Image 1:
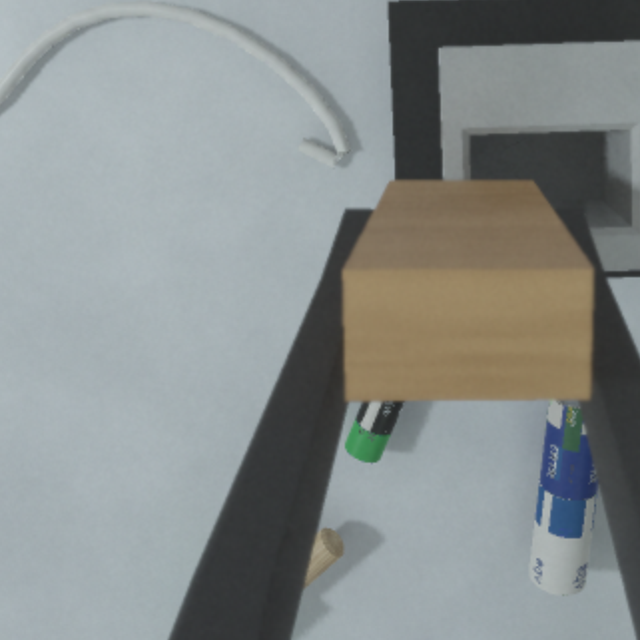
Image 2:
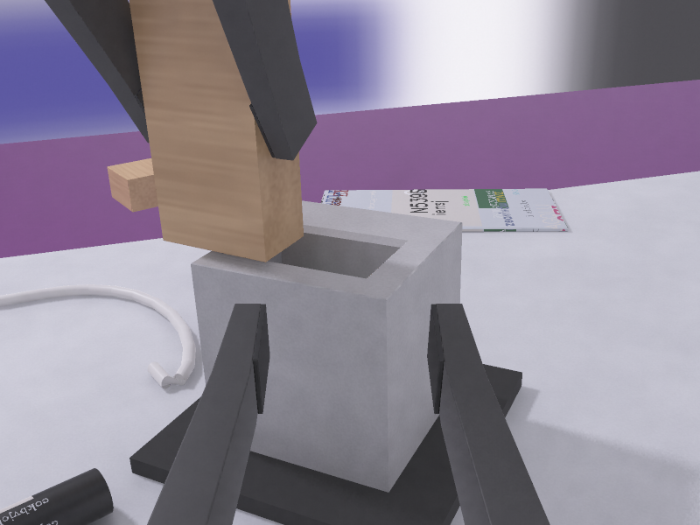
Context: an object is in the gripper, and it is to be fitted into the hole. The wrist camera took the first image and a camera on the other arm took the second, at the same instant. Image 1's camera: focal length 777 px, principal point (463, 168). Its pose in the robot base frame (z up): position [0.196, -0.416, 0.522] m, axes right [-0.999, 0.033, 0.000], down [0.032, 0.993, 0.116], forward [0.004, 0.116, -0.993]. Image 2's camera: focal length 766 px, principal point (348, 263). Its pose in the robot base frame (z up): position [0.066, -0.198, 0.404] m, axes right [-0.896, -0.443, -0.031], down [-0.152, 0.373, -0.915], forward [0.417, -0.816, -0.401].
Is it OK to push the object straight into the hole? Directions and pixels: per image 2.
No. Shift the object 26 mm to the right and 6 mm nearer to the camera. Then push it straight in.
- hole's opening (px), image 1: (551, 182)
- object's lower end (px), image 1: (461, 219)
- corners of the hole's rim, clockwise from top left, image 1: (469, 135), (632, 129), (633, 228), (472, 233)
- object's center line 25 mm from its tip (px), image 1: (462, 240)
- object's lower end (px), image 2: (233, 238)
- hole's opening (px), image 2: (317, 247)
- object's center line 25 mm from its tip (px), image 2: (225, 161)
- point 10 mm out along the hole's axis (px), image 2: (316, 216)
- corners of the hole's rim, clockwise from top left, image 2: (233, 252), (279, 223), (400, 241), (363, 275)
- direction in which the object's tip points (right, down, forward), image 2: [0.03, 0.90, 0.42]
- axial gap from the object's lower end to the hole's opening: 2 mm
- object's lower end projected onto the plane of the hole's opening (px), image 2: (234, 245)
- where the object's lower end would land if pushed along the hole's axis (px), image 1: (461, 217)
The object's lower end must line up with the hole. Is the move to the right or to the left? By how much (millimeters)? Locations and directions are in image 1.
right, 24 mm
